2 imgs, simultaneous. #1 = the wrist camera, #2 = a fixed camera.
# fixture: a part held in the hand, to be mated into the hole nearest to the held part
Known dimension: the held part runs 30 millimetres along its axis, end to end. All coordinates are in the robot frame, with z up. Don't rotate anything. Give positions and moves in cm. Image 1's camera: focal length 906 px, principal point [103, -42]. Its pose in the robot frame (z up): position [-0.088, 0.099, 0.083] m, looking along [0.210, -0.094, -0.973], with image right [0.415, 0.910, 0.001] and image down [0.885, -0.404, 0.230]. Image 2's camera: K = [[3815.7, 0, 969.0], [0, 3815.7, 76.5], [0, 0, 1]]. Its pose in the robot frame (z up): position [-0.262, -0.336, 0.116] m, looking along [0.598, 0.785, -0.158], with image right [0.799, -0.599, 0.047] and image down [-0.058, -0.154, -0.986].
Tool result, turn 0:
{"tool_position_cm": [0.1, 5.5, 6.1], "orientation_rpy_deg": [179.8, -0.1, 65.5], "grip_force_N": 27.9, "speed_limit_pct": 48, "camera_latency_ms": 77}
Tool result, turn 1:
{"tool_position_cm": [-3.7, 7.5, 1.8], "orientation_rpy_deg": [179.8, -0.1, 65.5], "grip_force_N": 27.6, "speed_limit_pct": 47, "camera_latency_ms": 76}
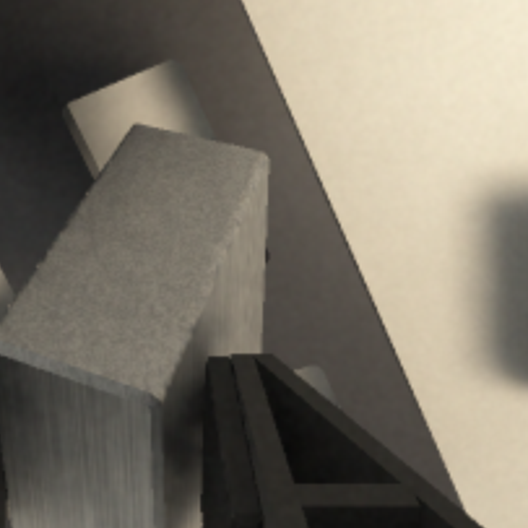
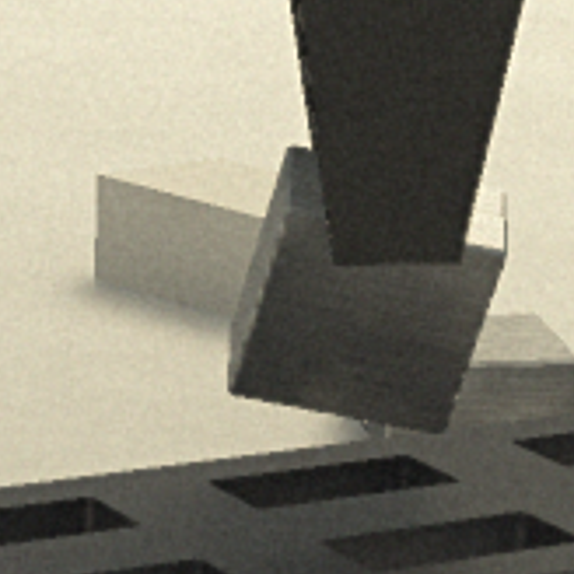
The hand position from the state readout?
[-3.7, 7.5, 1.8]

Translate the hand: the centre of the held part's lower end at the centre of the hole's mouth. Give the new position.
[-3.8, 7.3, 0.6]

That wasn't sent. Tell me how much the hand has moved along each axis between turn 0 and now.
[-3.8, 2.0, -4.3]

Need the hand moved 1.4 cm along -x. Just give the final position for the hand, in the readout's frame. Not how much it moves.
[-5.1, 7.5, 1.8]
